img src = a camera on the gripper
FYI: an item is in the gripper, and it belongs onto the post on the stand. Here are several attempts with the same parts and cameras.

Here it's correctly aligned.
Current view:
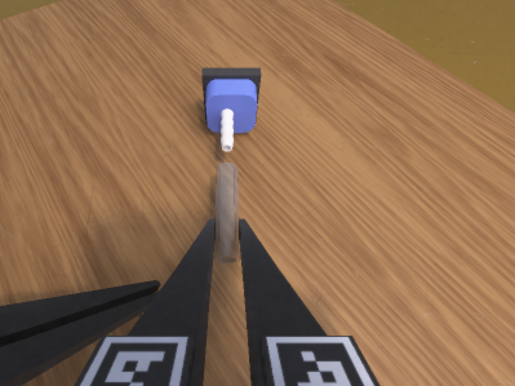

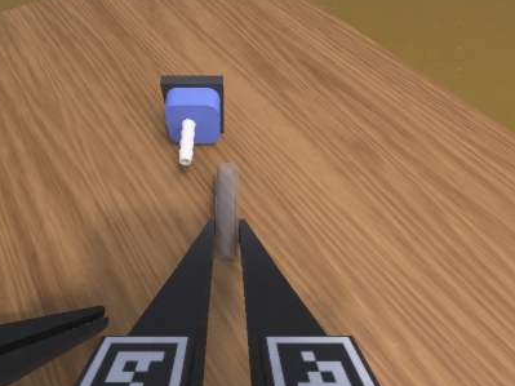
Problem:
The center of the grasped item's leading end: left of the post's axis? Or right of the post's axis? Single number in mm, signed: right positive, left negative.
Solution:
22
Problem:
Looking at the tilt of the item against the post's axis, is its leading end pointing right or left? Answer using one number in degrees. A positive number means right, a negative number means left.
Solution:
0.0
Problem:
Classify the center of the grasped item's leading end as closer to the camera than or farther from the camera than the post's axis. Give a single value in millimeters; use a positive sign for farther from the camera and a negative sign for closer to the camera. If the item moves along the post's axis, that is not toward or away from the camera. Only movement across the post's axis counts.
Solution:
3
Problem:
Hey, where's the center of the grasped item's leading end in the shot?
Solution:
(227, 168)
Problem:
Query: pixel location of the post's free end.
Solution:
(185, 161)
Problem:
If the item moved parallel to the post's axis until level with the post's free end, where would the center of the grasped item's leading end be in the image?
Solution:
(227, 167)

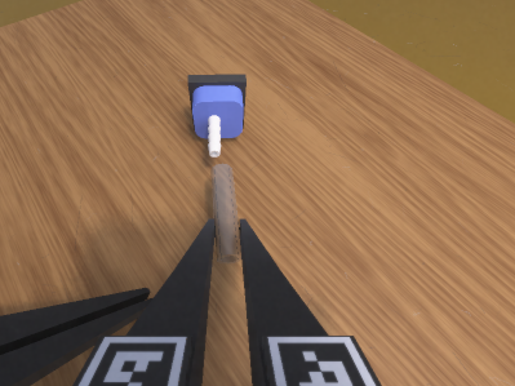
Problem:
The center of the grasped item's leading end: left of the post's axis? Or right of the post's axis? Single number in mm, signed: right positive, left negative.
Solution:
4
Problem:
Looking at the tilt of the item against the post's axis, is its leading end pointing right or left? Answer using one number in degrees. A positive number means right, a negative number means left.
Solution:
-2.9
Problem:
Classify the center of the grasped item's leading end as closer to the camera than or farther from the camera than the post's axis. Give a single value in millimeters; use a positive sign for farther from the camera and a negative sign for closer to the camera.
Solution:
-1
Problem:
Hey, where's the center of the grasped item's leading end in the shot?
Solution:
(221, 170)
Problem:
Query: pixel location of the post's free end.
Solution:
(214, 154)
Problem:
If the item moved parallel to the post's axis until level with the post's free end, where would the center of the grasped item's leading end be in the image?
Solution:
(221, 153)

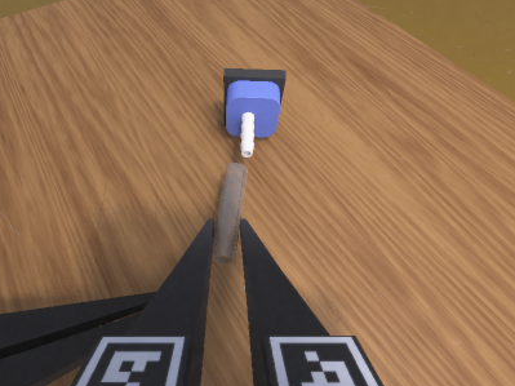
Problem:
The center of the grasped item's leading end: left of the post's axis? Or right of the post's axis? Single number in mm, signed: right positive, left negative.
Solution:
-5
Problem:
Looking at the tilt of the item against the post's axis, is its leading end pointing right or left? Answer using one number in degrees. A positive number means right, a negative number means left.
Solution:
5.3
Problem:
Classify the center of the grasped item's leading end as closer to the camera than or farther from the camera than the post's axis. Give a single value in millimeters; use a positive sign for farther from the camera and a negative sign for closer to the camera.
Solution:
5
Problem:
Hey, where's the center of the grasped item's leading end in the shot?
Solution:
(236, 169)
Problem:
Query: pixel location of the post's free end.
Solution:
(247, 153)
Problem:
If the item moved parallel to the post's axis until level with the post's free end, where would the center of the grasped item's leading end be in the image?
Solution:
(237, 159)

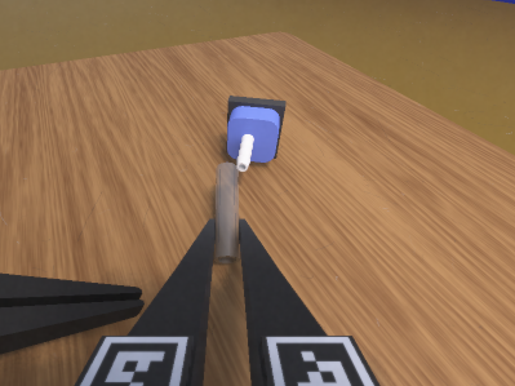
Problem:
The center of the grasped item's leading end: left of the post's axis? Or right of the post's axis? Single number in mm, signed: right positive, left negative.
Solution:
-8
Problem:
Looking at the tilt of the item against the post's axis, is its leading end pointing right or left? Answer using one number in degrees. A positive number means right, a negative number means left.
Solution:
-11.0
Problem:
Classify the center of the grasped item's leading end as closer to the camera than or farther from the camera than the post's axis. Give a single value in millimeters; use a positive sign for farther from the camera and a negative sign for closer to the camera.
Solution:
1
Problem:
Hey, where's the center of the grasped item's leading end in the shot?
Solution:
(227, 168)
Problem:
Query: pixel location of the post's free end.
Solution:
(242, 167)
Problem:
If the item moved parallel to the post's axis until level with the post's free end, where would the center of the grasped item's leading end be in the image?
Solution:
(227, 165)
